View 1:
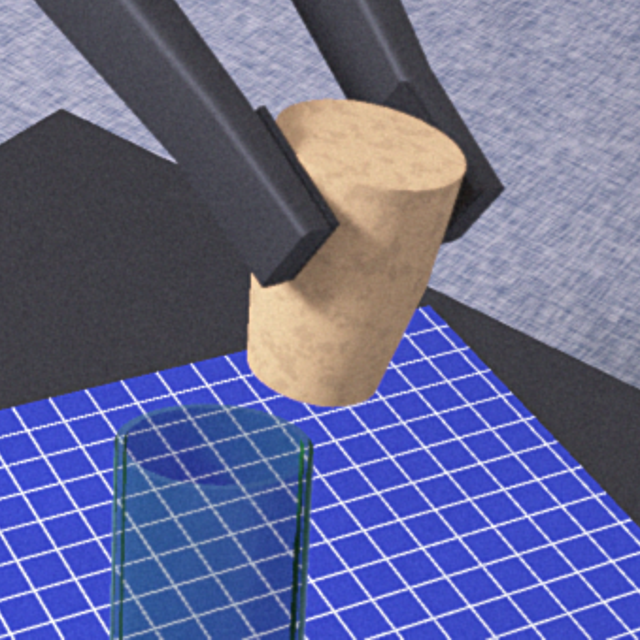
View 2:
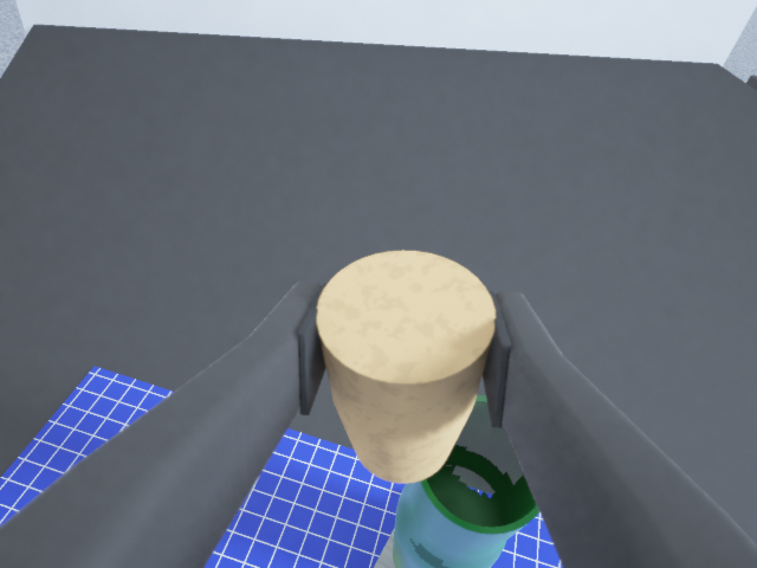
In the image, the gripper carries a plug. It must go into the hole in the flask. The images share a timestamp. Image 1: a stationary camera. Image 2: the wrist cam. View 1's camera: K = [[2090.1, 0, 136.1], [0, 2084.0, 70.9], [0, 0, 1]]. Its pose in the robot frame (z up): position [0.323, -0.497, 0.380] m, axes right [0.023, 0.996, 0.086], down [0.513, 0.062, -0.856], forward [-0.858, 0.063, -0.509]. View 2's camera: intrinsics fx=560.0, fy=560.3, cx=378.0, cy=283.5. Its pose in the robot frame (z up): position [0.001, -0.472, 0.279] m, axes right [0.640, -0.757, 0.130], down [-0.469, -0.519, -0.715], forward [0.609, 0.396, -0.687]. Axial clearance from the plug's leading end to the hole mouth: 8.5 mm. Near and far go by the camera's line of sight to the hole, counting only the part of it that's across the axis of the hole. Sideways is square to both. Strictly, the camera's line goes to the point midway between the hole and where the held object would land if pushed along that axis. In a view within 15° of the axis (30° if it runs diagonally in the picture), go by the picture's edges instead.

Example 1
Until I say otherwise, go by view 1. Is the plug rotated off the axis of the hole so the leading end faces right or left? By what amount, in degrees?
Left, 9.8°
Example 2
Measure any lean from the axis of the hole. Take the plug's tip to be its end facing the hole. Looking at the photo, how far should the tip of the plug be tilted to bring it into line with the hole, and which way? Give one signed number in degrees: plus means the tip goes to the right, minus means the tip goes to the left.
9.8°
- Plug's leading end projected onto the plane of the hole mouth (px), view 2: (401, 447)
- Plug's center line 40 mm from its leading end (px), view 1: (369, 147)
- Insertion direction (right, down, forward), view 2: [0.01, 0.53, 0.85]
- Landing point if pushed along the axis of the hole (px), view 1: (310, 417)
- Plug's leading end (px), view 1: (312, 368)
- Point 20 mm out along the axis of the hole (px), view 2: (500, 433)
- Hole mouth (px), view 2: (484, 460)
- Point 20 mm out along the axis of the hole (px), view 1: (218, 324)
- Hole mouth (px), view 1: (213, 444)
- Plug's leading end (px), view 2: (401, 436)
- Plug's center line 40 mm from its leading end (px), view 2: (405, 312)
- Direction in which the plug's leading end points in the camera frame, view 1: [-0.18, 0.90, 0.40]
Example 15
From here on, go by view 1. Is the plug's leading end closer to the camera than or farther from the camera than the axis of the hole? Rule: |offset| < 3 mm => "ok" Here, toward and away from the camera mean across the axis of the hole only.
Farther
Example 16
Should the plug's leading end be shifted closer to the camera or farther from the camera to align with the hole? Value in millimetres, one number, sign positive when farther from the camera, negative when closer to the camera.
-12
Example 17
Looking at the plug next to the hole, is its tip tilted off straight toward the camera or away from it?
Its tip is tilted off away from the camera.
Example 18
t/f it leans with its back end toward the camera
true
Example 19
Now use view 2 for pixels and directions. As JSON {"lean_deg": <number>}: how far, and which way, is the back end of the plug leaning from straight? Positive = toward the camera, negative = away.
{"lean_deg": -12.1}
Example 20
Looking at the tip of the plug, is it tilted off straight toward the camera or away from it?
Toward
